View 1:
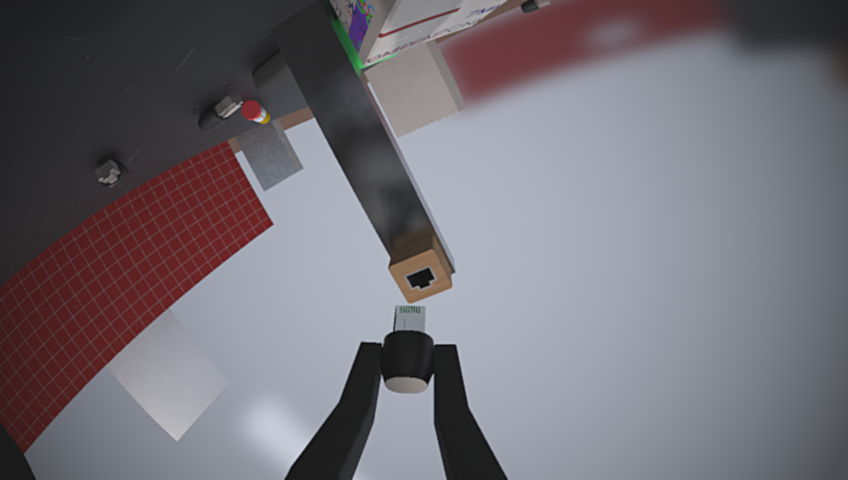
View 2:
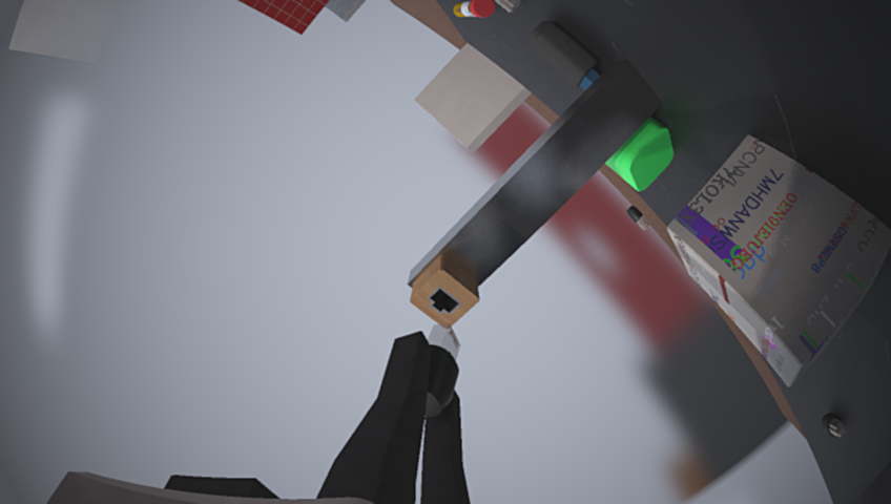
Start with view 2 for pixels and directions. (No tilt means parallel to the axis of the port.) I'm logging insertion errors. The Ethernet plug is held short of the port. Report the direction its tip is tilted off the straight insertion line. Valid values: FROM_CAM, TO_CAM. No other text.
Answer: TO_CAM

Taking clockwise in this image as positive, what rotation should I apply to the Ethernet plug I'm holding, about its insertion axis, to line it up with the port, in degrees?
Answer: -26°

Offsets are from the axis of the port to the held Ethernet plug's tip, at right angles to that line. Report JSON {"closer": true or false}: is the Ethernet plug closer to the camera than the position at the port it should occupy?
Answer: {"closer": true}

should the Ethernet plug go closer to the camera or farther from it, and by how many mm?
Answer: farther from the camera, 4.0 mm

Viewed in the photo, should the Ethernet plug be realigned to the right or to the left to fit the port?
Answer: Left

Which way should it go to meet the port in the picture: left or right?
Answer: Left

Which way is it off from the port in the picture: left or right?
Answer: Right

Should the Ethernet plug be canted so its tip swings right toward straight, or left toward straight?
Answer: Left

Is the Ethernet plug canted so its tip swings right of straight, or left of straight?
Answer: Right
